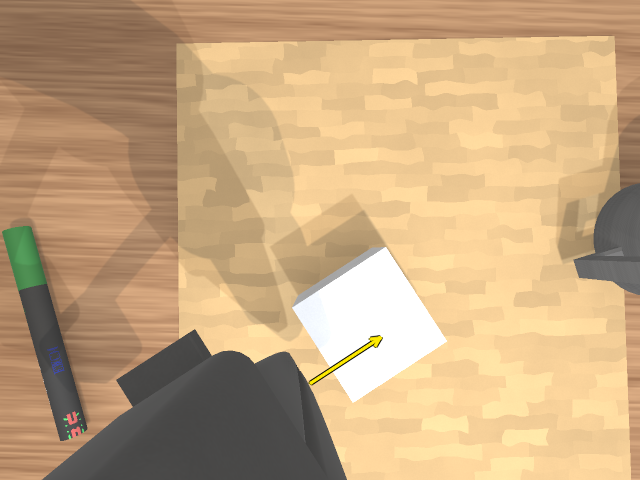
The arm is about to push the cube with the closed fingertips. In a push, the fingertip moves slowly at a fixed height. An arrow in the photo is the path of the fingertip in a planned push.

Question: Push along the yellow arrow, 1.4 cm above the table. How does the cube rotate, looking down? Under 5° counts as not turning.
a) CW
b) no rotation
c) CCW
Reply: c

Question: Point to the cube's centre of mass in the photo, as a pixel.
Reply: (363, 315)
